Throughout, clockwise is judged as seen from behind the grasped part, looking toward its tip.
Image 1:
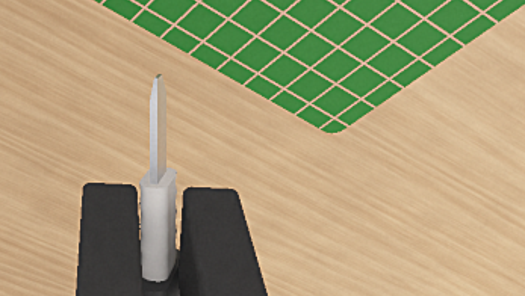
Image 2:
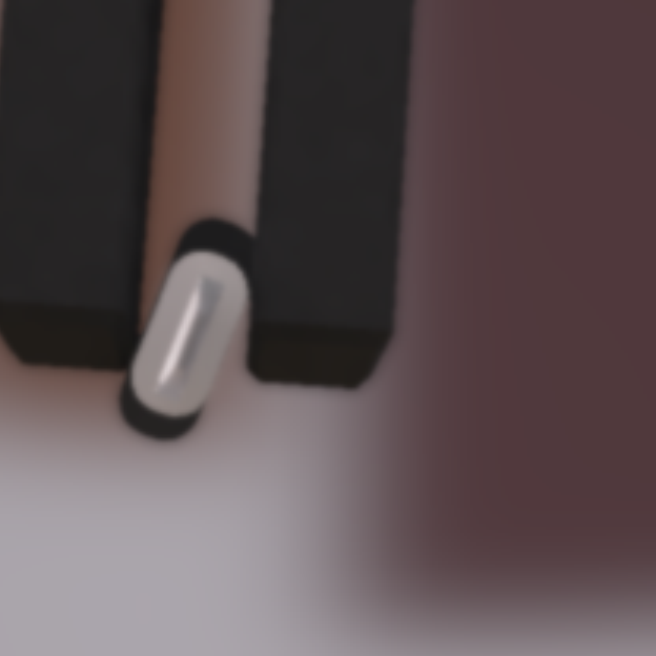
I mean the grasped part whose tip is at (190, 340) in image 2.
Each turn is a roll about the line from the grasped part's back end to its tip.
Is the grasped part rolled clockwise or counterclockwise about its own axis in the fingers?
counterclockwise
